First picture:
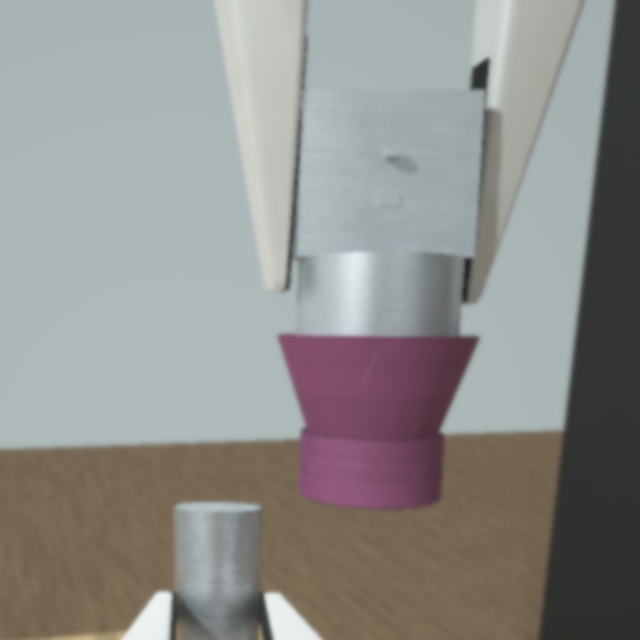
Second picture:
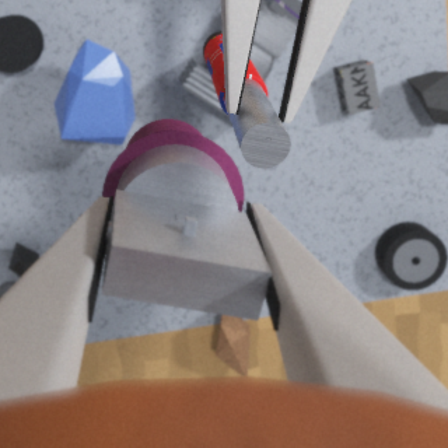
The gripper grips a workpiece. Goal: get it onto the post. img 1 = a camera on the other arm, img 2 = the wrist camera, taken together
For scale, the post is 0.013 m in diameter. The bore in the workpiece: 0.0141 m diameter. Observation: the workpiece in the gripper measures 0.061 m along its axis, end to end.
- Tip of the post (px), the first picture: (218, 506)
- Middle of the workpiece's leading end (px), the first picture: (368, 494)
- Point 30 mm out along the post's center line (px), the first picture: (220, 308)
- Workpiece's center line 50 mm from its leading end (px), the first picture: (383, 171)
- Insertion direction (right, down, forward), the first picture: [-0.01, 1.00, 0.05]
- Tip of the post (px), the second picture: (265, 145)
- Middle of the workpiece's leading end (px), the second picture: (167, 160)
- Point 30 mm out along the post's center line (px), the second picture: (292, 203)
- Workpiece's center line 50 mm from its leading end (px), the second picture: (181, 252)
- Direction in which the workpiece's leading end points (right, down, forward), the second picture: [-0.04, -0.25, 0.97]
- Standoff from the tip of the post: 0.13 cm
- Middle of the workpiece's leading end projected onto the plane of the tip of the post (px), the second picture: (167, 158)
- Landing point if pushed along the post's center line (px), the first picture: (368, 502)

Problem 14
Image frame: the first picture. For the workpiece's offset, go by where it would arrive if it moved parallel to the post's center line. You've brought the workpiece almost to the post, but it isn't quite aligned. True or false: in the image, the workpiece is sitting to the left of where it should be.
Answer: False

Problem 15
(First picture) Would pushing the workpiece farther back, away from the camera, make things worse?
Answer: Yes

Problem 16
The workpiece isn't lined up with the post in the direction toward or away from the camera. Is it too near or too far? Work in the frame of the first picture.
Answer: Too far

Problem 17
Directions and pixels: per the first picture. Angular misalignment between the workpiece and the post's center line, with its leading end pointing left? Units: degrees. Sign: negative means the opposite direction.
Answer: 1

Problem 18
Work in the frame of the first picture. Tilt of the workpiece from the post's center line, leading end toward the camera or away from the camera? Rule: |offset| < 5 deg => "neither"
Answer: Away

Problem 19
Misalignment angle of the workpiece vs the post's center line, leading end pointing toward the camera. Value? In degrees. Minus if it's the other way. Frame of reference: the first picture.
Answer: -6

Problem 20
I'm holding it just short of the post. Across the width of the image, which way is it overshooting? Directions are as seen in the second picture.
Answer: To the left.

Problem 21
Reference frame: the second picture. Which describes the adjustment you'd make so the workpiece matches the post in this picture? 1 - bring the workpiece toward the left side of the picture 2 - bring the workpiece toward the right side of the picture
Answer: 2
